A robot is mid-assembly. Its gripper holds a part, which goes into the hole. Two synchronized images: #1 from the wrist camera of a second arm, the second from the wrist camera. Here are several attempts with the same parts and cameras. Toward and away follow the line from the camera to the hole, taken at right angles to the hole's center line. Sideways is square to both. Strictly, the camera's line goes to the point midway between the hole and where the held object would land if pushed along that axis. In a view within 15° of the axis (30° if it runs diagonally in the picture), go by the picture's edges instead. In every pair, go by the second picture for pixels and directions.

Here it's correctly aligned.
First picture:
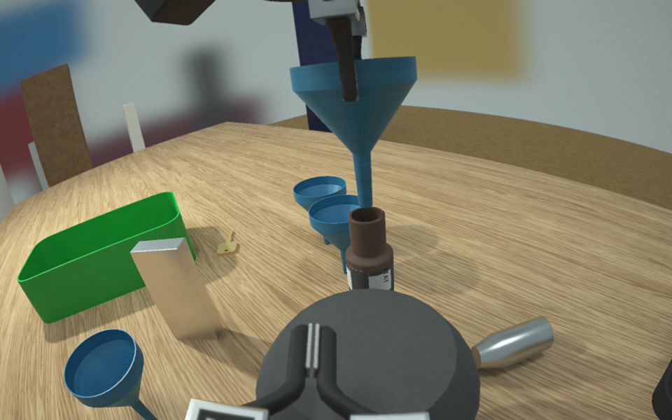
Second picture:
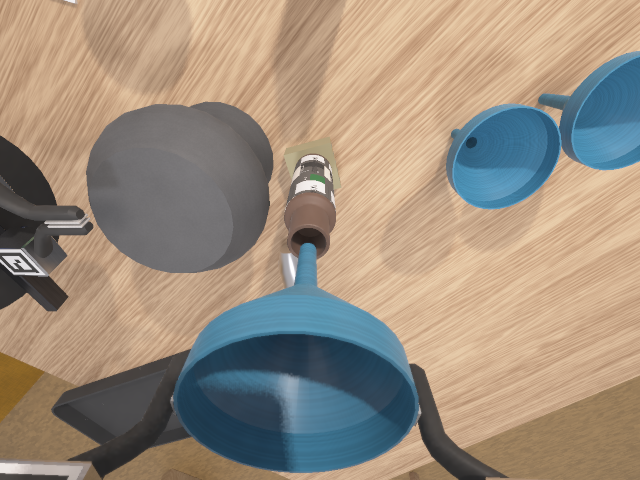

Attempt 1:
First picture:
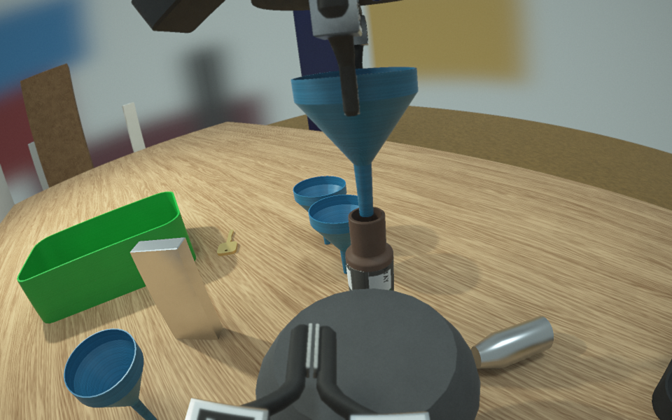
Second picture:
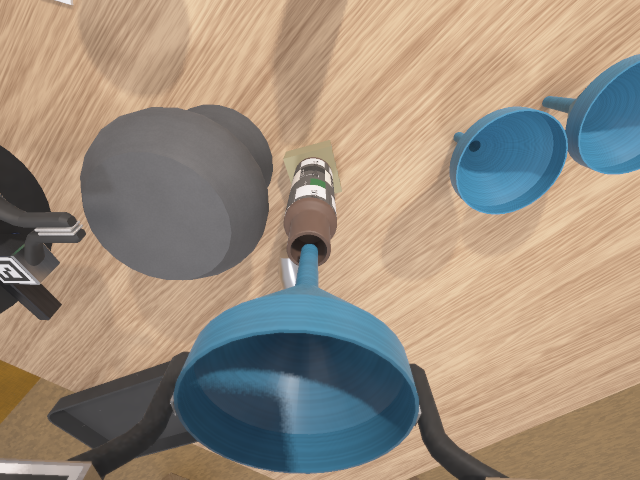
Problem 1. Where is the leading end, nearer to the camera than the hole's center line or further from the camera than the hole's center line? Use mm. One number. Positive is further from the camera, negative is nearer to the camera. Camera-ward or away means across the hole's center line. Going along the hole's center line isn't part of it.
0
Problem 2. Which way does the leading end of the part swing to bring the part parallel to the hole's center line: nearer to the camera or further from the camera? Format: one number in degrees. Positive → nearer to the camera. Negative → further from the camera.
0
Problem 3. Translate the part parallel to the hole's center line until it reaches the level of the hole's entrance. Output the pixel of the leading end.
[309, 250]

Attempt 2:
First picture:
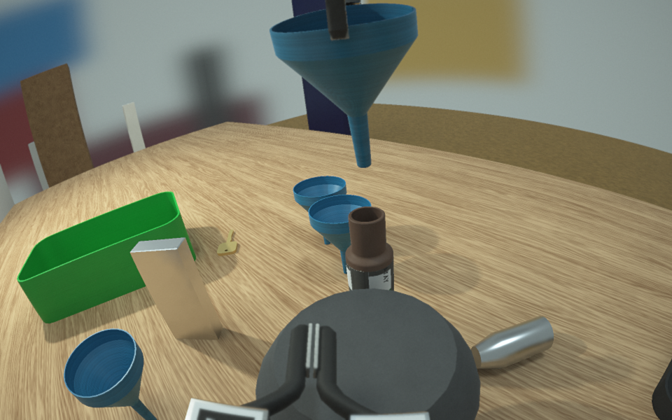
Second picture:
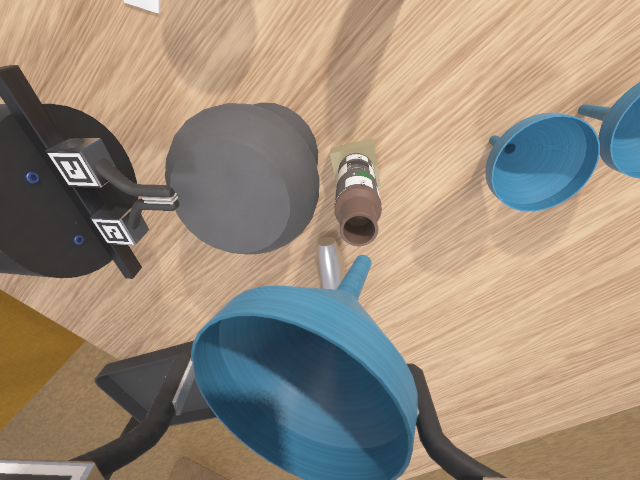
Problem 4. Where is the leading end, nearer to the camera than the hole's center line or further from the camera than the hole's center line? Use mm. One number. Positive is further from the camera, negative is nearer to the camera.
+1
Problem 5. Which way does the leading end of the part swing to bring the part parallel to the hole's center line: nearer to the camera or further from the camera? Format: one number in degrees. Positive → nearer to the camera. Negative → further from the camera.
+5
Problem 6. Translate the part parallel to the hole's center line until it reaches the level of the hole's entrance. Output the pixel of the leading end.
[361, 231]

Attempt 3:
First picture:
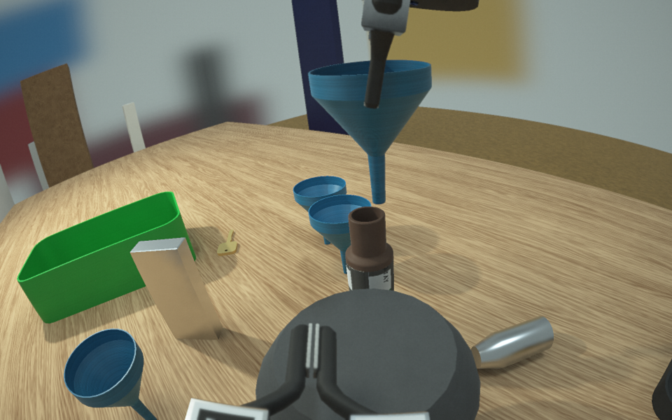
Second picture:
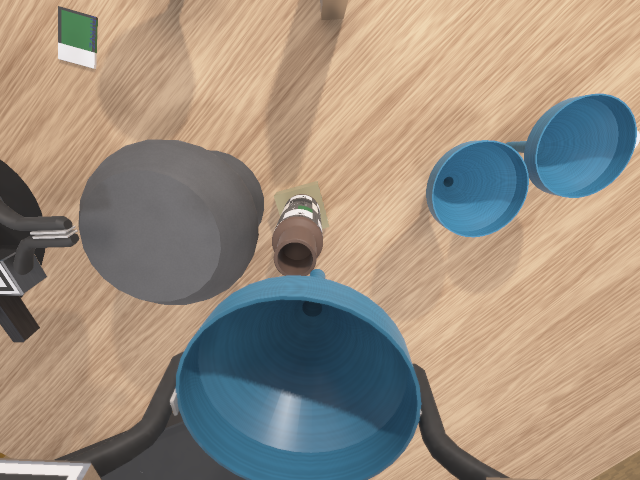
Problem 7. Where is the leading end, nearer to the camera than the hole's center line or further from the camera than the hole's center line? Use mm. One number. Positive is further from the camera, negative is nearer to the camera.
+7
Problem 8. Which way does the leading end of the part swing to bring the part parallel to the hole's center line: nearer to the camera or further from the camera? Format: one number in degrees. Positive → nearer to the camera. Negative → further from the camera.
0
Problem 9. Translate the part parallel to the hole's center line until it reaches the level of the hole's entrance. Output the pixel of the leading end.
[317, 274]

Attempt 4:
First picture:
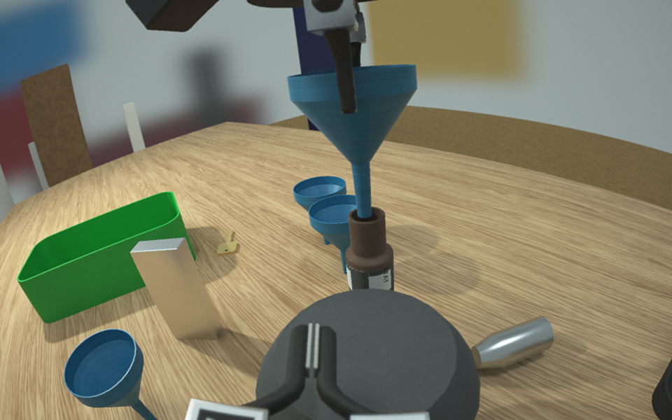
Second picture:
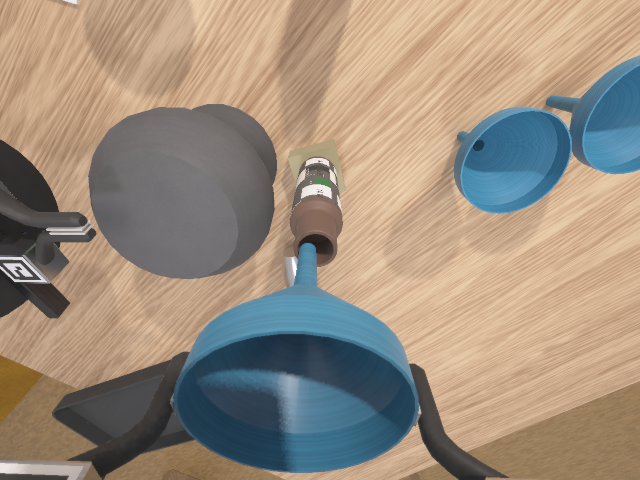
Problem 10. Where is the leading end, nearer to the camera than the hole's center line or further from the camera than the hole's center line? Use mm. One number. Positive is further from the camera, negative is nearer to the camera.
-1
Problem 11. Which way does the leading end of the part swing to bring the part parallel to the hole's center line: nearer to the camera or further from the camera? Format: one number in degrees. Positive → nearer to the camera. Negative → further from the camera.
0
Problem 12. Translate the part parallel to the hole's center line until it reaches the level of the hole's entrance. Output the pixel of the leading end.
[308, 248]

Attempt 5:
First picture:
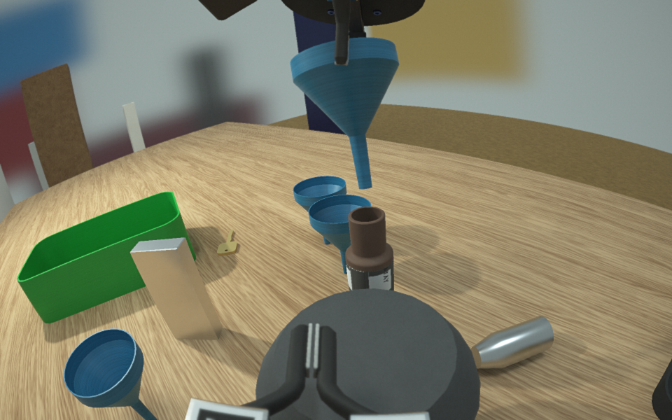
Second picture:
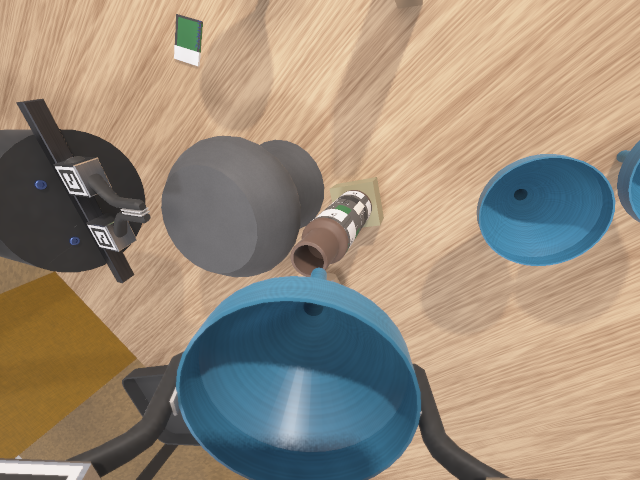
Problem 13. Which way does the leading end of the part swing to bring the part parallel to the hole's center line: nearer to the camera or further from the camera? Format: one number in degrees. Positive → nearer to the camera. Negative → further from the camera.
+12
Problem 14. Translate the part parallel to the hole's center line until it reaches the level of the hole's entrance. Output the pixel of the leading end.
[326, 264]
